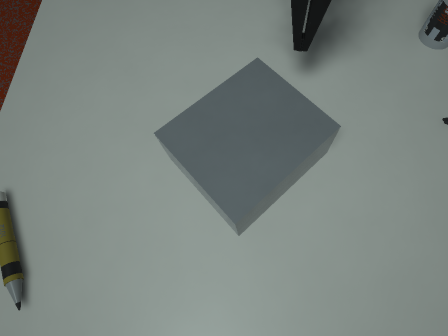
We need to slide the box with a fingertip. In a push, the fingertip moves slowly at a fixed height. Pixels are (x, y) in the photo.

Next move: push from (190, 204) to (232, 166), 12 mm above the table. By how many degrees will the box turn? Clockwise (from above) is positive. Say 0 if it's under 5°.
0
